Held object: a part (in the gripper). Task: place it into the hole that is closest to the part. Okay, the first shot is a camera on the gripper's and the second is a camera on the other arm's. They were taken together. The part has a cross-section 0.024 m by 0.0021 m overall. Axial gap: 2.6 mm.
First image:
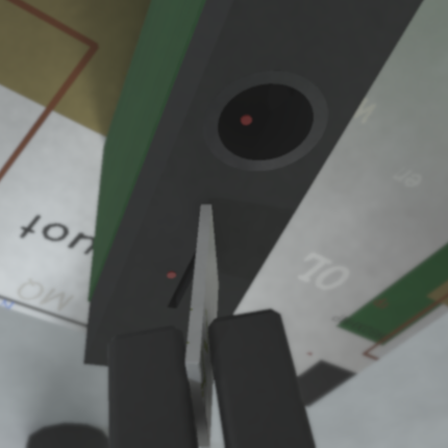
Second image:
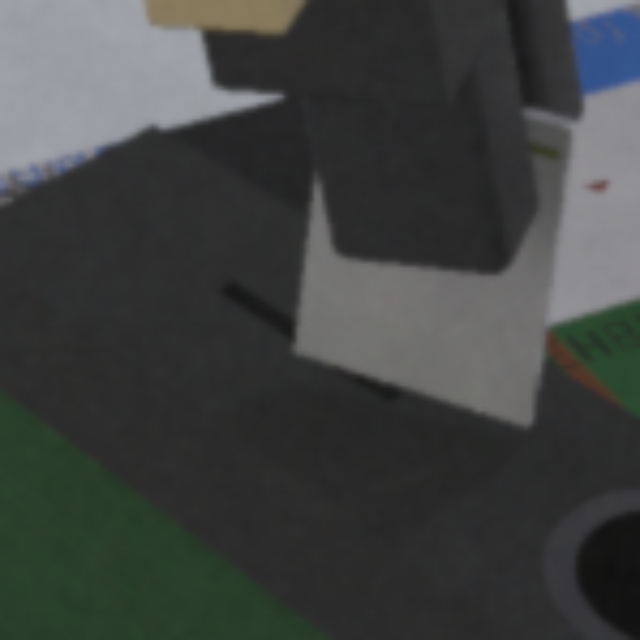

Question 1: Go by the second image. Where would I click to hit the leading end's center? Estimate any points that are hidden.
[411, 385]
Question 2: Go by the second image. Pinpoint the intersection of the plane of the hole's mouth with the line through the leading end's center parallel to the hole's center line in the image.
[411, 406]
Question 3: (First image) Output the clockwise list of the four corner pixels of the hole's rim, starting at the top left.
[200, 240], [211, 242], [176, 308], [166, 307]
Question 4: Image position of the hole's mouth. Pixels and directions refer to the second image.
[308, 339]
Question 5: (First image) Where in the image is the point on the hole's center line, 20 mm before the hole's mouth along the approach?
[195, 366]
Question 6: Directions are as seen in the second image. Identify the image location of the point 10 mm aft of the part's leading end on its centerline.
[424, 295]
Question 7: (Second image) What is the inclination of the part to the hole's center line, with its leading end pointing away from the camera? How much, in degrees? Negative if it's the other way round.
-8
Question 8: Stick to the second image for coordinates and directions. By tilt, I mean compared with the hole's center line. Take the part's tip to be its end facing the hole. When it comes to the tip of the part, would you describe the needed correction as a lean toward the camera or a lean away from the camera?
Away
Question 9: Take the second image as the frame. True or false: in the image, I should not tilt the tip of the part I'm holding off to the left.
True
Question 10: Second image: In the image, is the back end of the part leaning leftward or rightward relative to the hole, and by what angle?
Rightward, 6°
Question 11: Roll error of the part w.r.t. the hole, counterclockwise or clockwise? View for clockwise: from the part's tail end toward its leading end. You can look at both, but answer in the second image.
Counterclockwise
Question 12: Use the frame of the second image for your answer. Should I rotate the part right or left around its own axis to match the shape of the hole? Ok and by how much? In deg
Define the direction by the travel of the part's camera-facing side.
24° left
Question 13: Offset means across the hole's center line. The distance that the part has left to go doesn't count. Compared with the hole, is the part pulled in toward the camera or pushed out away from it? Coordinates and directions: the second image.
Pulled in
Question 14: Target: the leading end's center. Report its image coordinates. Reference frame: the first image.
[210, 245]
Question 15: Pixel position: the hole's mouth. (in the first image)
[188, 276]
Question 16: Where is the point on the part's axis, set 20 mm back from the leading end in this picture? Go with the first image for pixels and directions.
[203, 335]
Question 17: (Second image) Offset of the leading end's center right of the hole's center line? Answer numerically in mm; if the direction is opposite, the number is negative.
10.4
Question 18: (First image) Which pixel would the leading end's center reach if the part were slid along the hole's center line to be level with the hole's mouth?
[208, 235]
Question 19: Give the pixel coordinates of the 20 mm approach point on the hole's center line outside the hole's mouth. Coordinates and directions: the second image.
[309, 177]
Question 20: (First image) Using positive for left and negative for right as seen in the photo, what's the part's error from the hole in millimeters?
-5.6 mm
